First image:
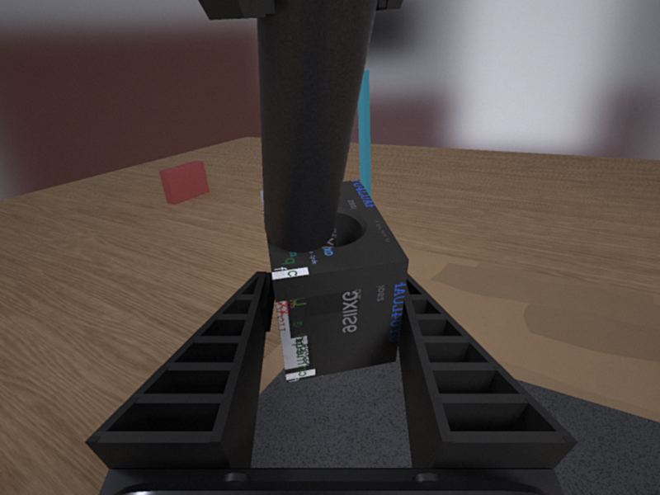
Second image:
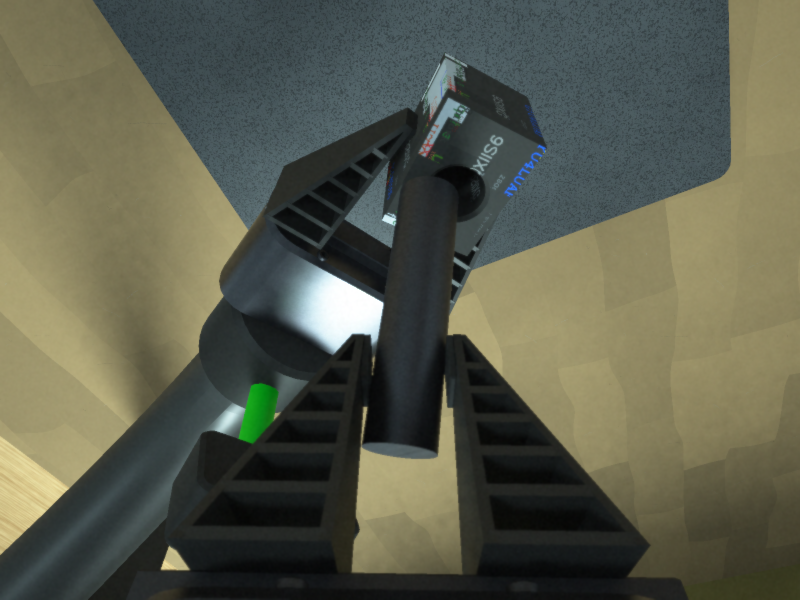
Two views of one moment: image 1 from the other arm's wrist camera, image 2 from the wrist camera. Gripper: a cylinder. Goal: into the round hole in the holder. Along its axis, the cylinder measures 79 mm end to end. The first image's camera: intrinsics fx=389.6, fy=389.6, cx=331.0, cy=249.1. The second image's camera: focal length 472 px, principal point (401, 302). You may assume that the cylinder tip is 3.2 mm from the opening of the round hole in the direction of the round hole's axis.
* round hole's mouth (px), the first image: (328, 225)
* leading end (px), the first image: (299, 224)
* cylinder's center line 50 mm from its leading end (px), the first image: (314, 33)
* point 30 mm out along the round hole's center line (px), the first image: (325, 119)
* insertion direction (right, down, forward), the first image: [0.01, 0.81, 0.59]
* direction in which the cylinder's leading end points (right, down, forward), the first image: [-0.11, 0.59, 0.80]
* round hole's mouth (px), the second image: (456, 194)
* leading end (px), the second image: (429, 196)
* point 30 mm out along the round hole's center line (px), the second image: (460, 252)
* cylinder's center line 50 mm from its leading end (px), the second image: (412, 340)
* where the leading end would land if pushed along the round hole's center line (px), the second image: (429, 191)
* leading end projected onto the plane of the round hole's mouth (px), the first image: (300, 234)
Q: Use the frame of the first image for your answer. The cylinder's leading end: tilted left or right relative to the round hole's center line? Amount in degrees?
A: left, 6°
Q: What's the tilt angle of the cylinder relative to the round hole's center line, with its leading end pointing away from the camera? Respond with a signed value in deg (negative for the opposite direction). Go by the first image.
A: +18
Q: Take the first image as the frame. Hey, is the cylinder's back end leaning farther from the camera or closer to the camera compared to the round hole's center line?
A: closer
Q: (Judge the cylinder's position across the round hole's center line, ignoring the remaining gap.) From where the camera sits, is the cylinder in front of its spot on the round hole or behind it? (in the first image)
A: in front
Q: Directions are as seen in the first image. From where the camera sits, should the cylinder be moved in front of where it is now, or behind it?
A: behind
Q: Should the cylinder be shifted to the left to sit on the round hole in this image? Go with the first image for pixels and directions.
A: No
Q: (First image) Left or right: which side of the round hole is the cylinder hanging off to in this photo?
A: left
